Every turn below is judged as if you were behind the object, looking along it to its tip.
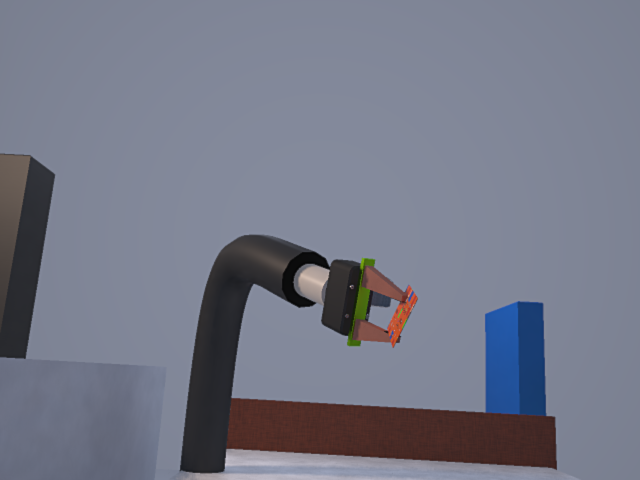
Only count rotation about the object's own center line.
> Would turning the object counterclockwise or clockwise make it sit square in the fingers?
clockwise
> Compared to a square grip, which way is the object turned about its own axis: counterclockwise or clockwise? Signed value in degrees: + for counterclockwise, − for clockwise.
+16.0
